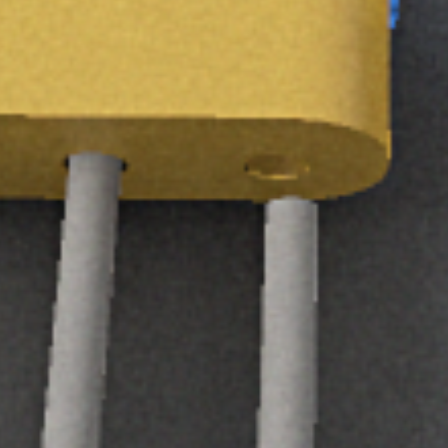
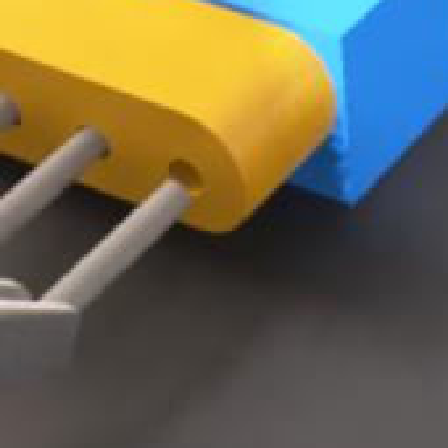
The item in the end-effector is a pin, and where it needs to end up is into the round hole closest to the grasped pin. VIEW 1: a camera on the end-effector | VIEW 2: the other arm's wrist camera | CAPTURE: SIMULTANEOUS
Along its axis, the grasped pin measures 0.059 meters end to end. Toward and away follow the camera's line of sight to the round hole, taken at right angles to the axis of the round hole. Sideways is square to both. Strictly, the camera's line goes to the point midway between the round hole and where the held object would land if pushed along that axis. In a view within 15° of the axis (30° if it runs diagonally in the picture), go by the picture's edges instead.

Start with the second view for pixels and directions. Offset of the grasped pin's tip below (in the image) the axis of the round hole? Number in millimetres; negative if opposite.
1.3
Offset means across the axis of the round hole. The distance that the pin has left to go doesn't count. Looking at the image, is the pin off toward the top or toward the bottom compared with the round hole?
It's off toward the bottom of the image.
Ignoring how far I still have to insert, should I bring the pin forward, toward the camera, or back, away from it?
I should bring it back.
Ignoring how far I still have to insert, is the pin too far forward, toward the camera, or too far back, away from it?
It's too far forward.
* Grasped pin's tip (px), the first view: (292, 207)
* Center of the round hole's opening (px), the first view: (276, 166)
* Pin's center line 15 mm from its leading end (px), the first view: (288, 343)
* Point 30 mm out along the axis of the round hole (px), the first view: (268, 445)
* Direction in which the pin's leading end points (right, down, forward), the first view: [0.00, -0.89, 0.46]
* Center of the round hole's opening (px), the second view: (185, 176)
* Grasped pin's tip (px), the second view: (177, 195)
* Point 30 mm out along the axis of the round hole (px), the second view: (71, 283)
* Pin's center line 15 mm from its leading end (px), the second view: (121, 248)
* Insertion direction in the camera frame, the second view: [0.53, -0.57, 0.62]
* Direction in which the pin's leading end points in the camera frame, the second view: [0.53, -0.57, 0.62]
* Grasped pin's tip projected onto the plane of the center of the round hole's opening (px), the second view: (194, 179)
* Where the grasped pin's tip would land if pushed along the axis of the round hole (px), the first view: (293, 166)
